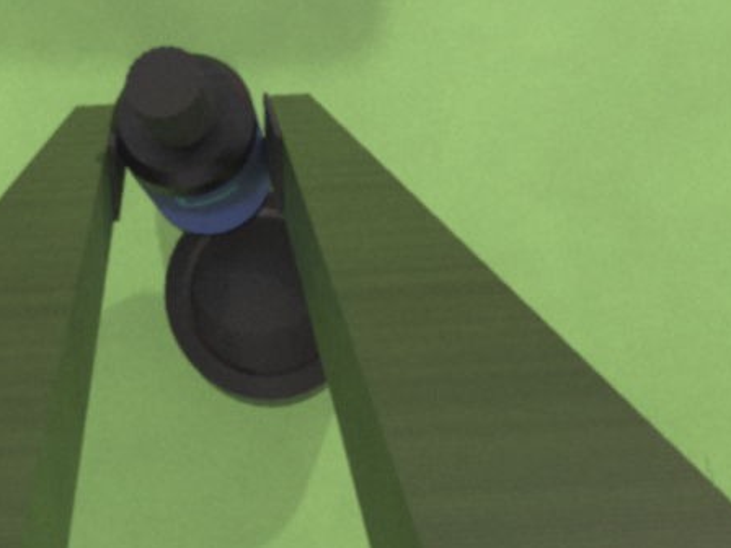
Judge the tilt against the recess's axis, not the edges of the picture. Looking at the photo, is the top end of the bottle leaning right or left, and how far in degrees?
Left, 4°

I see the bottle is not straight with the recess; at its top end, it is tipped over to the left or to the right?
It is tipped to the left.

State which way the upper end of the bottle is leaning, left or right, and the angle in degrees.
Left, 4 degrees

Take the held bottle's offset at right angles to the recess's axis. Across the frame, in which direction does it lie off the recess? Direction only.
left

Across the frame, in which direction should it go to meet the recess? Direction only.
right

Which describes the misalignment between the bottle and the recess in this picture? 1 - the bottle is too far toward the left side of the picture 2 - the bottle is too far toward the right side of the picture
1

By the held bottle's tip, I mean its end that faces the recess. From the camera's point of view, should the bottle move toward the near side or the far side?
Toward the near side.

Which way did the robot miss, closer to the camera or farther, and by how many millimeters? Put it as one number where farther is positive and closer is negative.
+21.7 mm

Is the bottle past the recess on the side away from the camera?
Yes
